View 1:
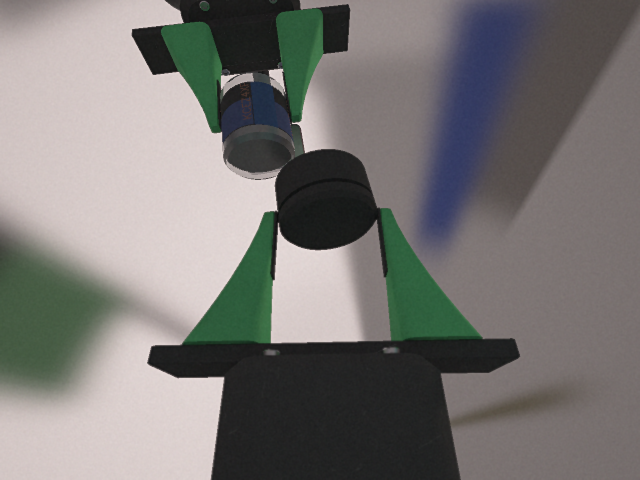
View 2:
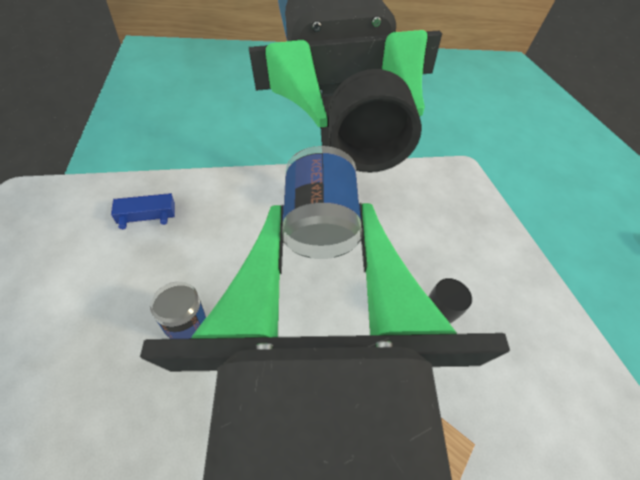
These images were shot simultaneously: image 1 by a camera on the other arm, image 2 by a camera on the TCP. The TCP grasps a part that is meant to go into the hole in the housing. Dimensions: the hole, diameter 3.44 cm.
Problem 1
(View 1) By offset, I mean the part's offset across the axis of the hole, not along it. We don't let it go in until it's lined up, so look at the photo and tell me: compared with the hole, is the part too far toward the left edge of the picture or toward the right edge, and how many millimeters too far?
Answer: Toward the left edge, 25 mm
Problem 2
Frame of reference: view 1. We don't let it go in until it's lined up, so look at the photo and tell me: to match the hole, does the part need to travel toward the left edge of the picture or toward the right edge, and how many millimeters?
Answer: Toward the right edge, 25 mm
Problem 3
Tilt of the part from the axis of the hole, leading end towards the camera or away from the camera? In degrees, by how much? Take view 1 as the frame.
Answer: away, 7°
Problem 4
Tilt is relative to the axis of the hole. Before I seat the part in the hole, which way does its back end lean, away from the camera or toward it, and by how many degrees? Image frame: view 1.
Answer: Toward the camera, by 7 degrees.
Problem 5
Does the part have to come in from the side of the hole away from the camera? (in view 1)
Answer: No
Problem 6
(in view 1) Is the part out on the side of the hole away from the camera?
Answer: No
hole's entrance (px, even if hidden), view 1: [320, 183]
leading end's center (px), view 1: [260, 161]
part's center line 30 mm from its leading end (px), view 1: [255, 111]
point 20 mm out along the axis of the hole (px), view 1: [314, 152]
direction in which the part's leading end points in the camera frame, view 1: [0.16, 0.89, -0.42]
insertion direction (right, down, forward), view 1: [0.16, 0.84, -0.53]
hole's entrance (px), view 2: [375, 138]
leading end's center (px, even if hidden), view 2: [320, 169]
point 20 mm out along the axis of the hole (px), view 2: [380, 166]
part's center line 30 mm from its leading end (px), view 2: [321, 223]
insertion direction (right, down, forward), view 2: [-0.01, -0.79, 0.61]
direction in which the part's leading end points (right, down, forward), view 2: [-0.01, -0.86, 0.51]
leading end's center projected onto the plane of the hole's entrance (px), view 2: [320, 154]
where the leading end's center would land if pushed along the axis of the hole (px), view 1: [261, 178]
